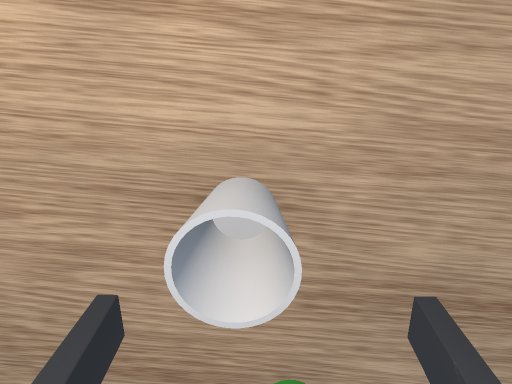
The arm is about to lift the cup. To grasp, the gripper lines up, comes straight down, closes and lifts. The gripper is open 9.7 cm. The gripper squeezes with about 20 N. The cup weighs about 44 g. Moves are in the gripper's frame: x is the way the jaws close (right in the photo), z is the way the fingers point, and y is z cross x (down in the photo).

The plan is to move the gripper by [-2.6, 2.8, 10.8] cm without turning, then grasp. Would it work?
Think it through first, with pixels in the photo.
Open fingertips: [147, 238] and [300, 239]
Their height above the table: 1.4 cm
Way in: clear.
The fingers overlap it by 5.9 cm from their tips.
Width at the pads: 6.2 cm
Once gripped, the pads press on it about 10° from head-on.
Weight: about 44 g
Center of mass: [238, 234], 1.5 cm horizontally from the middle of where it's gripped
The pads can hold that.
Answer: Yes
